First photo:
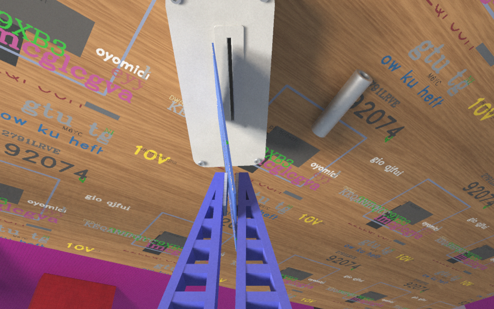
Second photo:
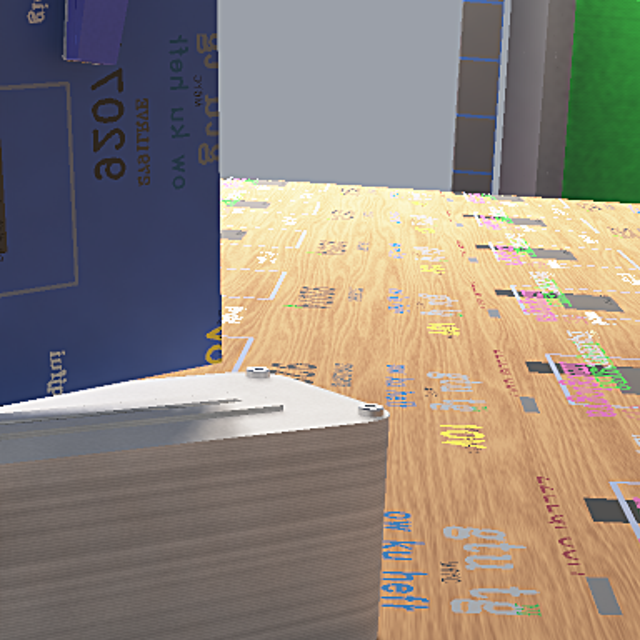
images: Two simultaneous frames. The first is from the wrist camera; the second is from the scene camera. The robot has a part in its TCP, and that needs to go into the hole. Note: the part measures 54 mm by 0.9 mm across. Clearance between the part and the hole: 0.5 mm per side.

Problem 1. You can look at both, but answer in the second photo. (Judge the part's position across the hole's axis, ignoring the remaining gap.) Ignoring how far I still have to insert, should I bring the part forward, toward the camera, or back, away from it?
I should bring it forward.
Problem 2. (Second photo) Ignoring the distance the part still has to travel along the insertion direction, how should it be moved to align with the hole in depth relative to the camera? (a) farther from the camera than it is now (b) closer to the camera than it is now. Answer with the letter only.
b
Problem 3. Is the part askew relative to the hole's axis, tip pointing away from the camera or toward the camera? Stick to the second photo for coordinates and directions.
away
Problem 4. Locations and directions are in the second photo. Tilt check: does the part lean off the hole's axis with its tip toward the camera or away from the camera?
away
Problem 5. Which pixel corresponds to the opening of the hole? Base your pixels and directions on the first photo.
(231, 84)
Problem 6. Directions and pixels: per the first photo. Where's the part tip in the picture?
(216, 85)
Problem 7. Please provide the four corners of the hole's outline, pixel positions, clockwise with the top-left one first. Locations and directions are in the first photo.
(227, 39), (231, 39), (234, 120), (231, 120)
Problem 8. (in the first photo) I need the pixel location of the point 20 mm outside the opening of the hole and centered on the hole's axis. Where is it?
(232, 105)
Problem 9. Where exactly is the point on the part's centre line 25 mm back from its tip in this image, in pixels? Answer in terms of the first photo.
(220, 117)
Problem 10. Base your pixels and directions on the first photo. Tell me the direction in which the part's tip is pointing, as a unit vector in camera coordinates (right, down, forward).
[-0.15, -0.79, 0.59]
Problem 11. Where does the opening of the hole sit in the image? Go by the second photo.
(109, 412)
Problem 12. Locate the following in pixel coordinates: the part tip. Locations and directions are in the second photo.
(97, 387)
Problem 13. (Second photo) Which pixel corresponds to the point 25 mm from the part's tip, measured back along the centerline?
(91, 259)
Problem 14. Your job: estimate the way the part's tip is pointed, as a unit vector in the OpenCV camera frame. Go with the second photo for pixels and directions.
[-0.05, 0.94, 0.34]
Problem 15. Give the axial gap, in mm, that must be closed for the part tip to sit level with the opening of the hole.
3 mm
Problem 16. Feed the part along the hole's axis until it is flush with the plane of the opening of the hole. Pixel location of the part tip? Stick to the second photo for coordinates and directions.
(96, 402)
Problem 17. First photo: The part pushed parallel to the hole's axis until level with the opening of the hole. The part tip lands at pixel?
(216, 81)
